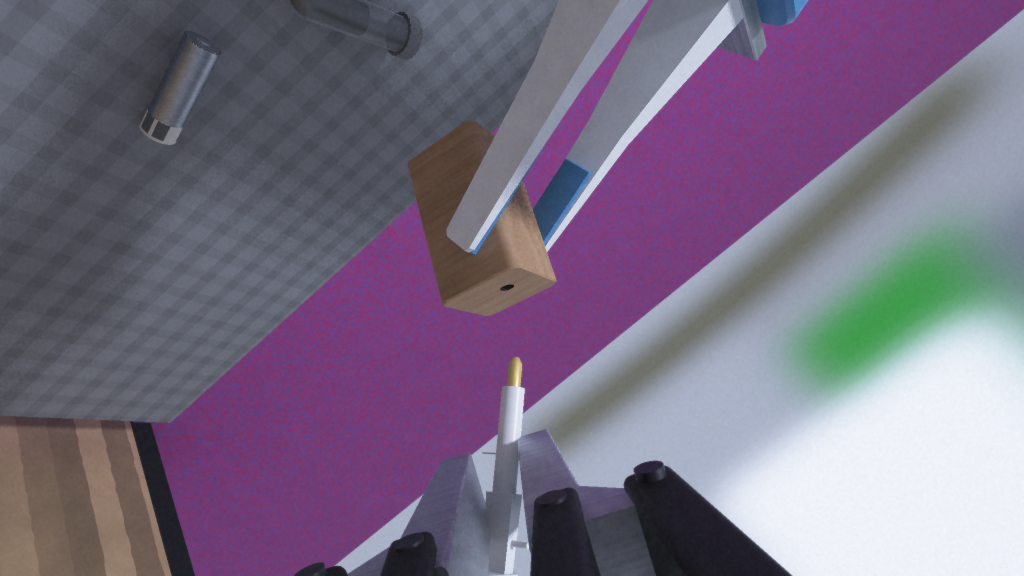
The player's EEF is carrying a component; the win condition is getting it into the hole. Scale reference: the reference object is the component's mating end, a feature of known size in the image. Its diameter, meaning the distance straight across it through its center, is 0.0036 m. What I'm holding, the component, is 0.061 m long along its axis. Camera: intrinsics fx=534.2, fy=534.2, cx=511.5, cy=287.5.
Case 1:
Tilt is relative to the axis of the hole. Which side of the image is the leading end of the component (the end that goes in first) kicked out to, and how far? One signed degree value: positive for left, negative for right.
-21°

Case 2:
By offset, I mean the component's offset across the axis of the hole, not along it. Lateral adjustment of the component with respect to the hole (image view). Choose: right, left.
Right

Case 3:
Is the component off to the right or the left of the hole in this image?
The left

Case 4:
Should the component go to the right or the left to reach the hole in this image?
The right
